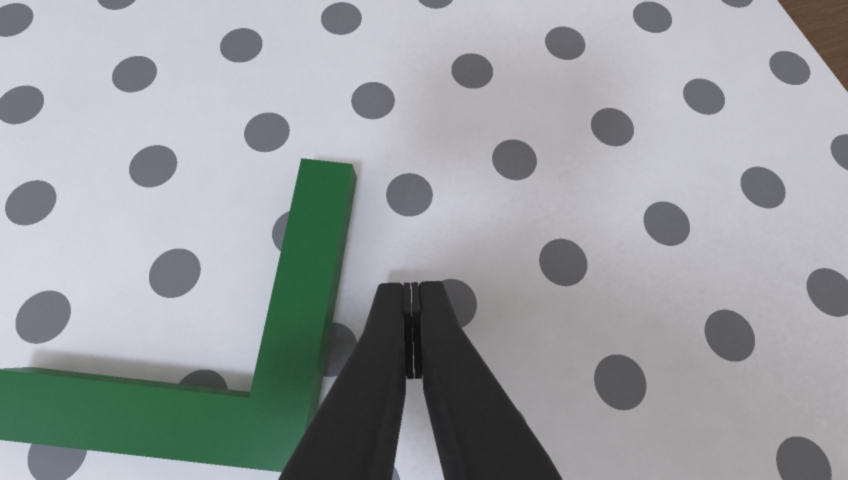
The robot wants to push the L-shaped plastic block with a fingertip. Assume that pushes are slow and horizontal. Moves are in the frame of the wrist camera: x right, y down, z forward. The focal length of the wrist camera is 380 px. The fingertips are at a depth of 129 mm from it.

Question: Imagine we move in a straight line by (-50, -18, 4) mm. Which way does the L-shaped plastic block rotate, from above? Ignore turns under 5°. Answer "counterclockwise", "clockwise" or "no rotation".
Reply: counterclockwise
